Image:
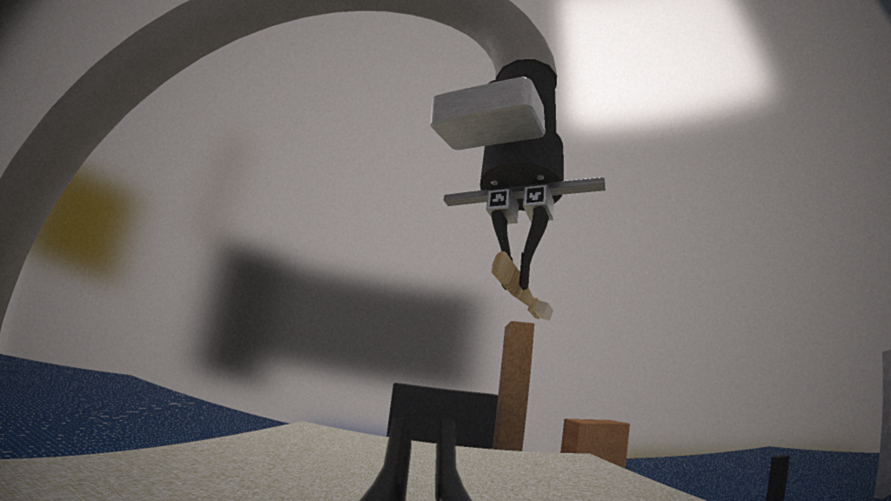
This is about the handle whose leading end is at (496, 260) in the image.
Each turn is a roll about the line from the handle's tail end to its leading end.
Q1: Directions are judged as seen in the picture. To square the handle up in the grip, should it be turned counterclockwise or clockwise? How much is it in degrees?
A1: 17° counterclockwise
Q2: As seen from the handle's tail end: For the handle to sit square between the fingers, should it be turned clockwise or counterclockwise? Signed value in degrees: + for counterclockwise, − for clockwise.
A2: -17
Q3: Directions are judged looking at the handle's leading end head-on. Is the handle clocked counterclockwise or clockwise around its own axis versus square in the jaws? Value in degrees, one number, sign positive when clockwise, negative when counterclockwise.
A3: 17
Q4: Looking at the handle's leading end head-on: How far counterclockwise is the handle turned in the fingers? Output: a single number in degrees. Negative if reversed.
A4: -17
